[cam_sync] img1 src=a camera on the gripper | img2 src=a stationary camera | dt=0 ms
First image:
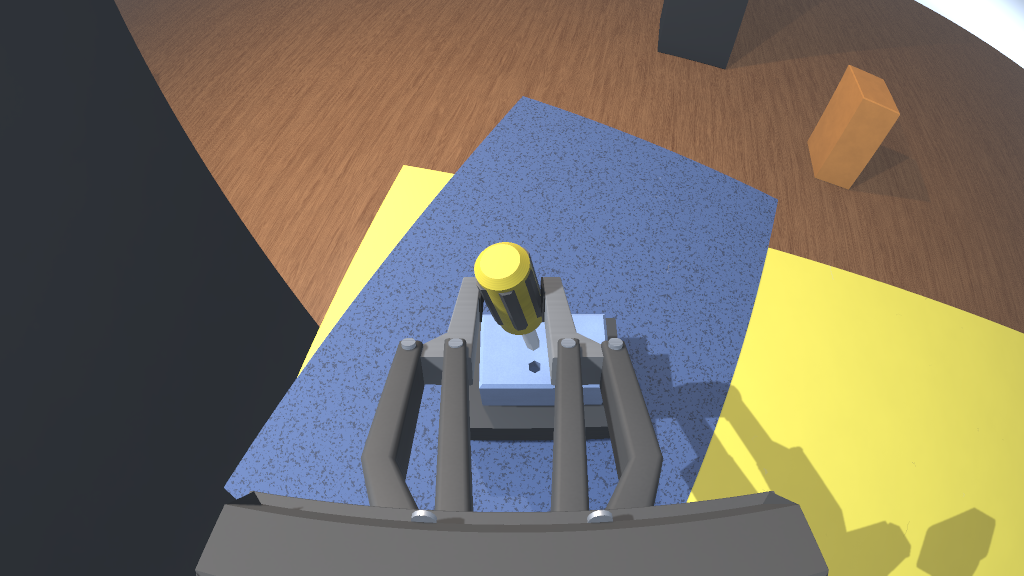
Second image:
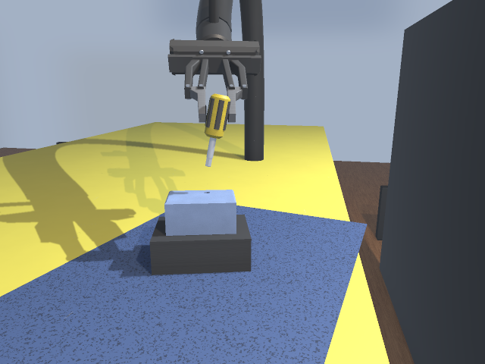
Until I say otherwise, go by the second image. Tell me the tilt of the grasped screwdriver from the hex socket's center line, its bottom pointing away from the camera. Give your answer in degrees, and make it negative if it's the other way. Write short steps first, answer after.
If it were straight, the grasped screwdriver would be seen about 78° from end-on
It's seen about 78° from end-on
Its rear end leans 78 - 78 = 0°
=> 0

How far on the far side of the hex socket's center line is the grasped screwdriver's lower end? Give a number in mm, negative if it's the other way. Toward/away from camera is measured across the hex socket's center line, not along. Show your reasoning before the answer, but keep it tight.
The second image: bottom at (208, 166), hex socket at (206, 192)
The first image: bottom at (533, 344), hex socket at (534, 366)
Let g be the gap along the axis, d the offset away from the second image's camera, and s the offset to the right in the second image
s ≈ 1.9 mm
In the second image it looks 29.2 mm out along the axis: 0.96 g + 0.28 d = 29.2
In the first image it looks 11.1 mm out along the axis: 0.35 g - 0.93 d - 0.13 s = 11.1
Solving: g = 30.6 mm, d = -0.7 mm
=> -0.7

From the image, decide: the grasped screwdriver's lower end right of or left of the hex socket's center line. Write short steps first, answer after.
Bottom at (208, 166), hex socket at (206, 192)
Gap along the axis ≈ 30.5 mm
Pushed straight in, it lands at (208, 192)
Its miss has a component of 1.7 px right
Scale that way ≈ 0.89 px/mm
Offset = 1.7 / 0.89 = 1.9 mm
=> Right

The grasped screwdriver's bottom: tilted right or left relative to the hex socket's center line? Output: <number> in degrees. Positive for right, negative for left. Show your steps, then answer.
Bottom at (208, 166)
50 mm back along its center line: (216, 121)
If it were straight, that would be at (207, 120)
The difference has a component of 9.0 px right
At about 0.93 px/mm, that's 9.0 / 0.93 = 9.7 mm
Its rear end leans asin(9.7 / 50) = 11° that way, so its bottom points left
=> -11
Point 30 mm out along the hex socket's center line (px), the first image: (537, 345)
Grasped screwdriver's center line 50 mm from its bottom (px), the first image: (514, 298)
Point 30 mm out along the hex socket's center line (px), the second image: (206, 166)
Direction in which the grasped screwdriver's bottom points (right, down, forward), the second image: [-0.20, 0.95, 0.22]
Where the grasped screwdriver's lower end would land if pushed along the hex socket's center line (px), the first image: (531, 366)

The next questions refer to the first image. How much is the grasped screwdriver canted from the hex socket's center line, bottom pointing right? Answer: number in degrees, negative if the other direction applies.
11

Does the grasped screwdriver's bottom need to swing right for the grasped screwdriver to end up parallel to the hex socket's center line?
No
